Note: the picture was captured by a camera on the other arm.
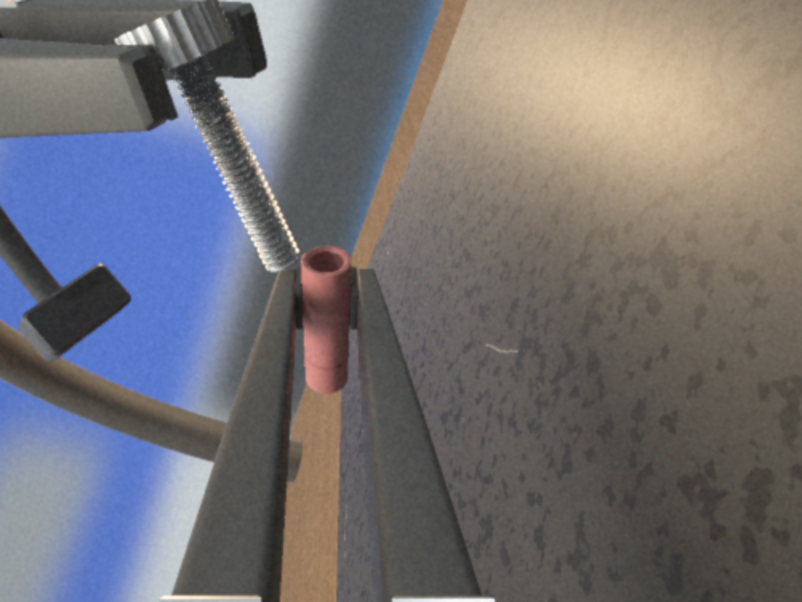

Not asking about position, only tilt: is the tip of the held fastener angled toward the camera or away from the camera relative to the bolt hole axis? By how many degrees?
toward, 10°

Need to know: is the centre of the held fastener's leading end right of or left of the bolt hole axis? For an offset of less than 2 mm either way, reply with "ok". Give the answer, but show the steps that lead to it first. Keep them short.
Tip at (283, 261), bolt hole at (326, 259)
Gap along the axis ≈ 10.9 mm
Pushed straight in, it lands at (285, 292)
Its miss has a component of 41.8 px left
Scale that way ≈ 3.42 px/mm
Offset = 41.8 / 3.42 = 12.2 mm
Final answer: left

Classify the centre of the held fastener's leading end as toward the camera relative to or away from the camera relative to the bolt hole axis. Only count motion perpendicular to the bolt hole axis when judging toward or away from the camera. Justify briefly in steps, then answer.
Tip at (283, 261), bolt hole at (326, 259)
Gap along the axis ≈ 10.9 mm
Pushed straight in, it lands at (285, 292)
Its miss has a component of 31.7 px toward the camera
Scale that way ≈ 2.16 px/mm
Offset = 31.7 / 2.16 = 14.7 mm
Final answer: toward
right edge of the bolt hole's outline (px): (344, 258)
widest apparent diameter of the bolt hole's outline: 35 px
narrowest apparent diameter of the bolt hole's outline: 21 px
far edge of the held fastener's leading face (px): (285, 253)
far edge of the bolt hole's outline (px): (325, 248)
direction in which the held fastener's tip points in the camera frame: [0.36, 0.82, 0.44]
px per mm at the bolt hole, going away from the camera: 2.0
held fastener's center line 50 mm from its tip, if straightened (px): (272, 77)
